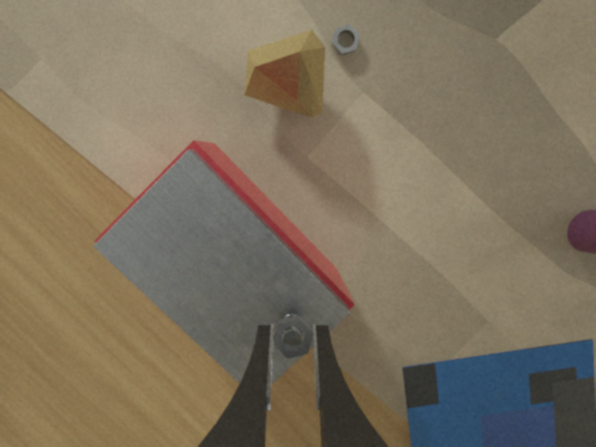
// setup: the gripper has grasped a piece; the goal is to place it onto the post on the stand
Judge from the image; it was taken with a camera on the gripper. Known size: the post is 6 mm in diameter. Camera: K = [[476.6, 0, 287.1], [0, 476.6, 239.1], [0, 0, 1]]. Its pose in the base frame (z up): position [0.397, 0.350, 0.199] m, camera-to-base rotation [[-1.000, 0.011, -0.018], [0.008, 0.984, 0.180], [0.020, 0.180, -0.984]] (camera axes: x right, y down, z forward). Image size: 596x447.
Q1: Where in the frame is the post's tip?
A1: (292, 339)

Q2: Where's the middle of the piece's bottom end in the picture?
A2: (293, 333)

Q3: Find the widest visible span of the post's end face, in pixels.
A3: 20

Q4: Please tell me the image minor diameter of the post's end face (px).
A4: 19

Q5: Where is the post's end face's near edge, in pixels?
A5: (291, 329)

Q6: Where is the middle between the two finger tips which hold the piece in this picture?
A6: (293, 329)

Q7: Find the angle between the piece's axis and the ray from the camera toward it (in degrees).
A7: 16

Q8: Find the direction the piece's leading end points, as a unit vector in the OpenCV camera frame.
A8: [0.01, -0.08, 1.00]

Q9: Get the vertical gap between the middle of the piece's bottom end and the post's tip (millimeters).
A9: 4

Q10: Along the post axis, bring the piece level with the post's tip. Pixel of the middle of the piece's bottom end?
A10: (292, 328)

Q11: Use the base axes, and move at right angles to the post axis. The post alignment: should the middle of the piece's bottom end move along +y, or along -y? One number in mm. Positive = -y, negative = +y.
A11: -3

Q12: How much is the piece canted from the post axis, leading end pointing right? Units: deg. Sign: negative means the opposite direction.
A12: 1

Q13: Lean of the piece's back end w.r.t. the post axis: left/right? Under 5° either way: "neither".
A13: neither

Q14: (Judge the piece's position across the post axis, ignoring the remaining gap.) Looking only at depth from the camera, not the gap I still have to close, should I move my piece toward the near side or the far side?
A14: Toward the far side.

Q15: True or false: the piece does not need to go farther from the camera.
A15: False

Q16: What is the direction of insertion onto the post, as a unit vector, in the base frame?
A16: [0.00, 0.00, -1.00]

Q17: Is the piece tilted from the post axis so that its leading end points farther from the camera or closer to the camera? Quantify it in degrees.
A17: 6° farther

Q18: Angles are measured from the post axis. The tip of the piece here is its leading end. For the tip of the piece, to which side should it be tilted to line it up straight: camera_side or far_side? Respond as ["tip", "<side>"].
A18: ["tip", "camera_side"]

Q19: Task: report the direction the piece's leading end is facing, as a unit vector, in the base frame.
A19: [-0.03, 0.10, -0.99]
